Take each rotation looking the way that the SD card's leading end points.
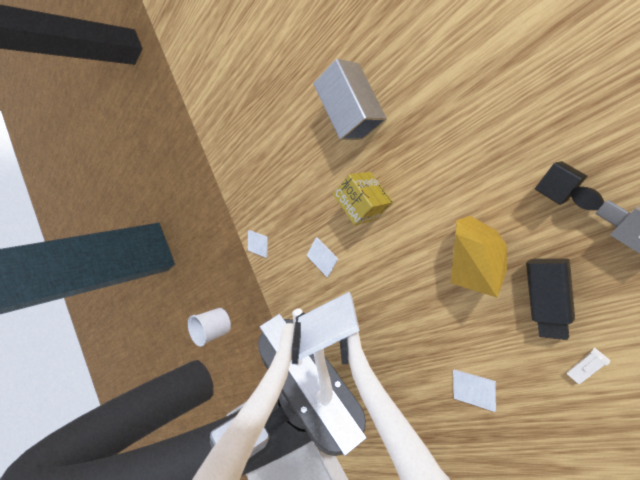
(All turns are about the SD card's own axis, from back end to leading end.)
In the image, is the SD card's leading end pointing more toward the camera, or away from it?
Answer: away
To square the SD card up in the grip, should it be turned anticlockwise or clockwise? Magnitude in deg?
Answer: 28° clockwise
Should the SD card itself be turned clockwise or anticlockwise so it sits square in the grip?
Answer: clockwise
